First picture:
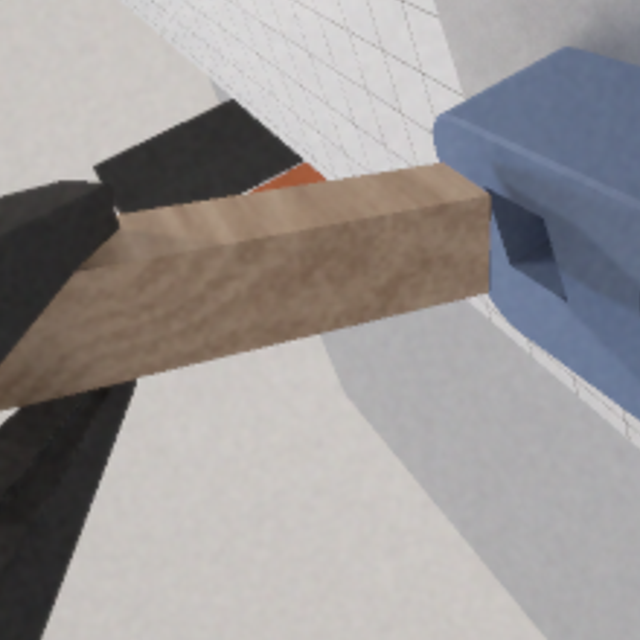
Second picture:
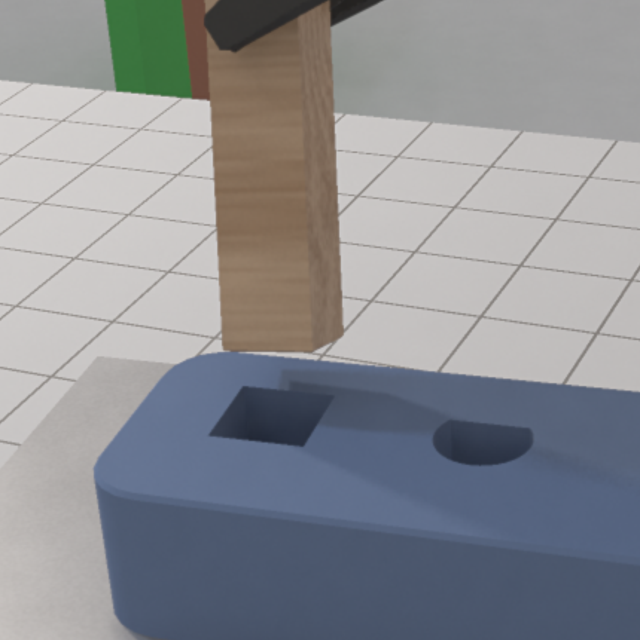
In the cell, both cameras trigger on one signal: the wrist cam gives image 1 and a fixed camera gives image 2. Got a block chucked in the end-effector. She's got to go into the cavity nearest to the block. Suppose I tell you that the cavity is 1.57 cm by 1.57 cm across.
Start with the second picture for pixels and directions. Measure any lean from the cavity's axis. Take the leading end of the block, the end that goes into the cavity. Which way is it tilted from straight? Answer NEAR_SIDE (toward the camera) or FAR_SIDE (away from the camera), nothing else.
NEAR_SIDE
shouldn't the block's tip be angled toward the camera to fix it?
no
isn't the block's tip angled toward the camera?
yes
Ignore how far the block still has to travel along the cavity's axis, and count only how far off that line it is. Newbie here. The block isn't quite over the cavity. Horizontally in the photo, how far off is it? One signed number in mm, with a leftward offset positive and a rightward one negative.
-3 mm
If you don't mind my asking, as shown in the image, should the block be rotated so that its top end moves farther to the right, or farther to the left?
Its top end should move 3° farther to the left.
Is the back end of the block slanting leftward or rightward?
It slants rightward.
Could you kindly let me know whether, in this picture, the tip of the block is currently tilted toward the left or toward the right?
The tip is tilted toward the left.
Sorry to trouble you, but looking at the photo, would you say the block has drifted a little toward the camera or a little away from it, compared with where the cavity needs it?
away
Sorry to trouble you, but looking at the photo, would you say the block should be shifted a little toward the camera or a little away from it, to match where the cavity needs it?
toward
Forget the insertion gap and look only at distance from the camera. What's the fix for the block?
Move it toward the camera.
